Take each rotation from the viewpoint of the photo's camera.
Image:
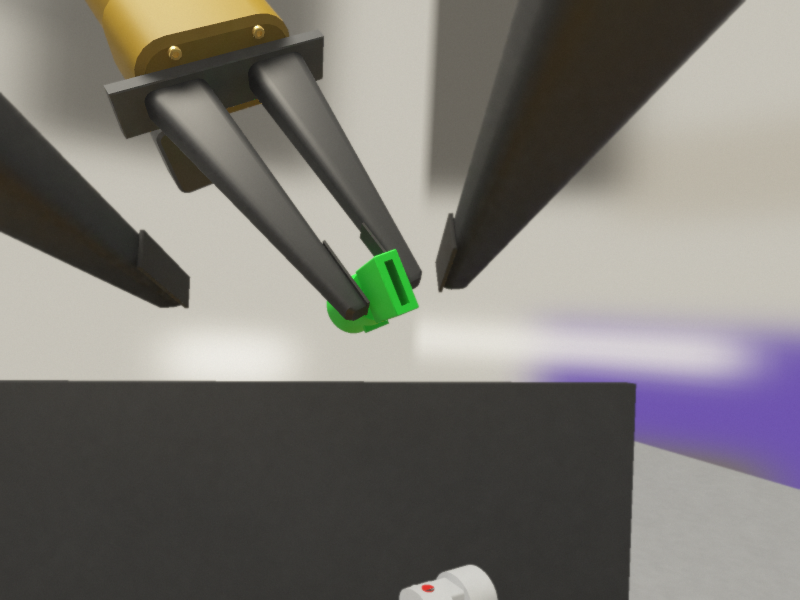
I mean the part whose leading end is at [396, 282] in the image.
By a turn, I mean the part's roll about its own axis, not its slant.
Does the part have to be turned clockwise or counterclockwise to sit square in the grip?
counterclockwise
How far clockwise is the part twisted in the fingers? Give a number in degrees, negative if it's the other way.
6
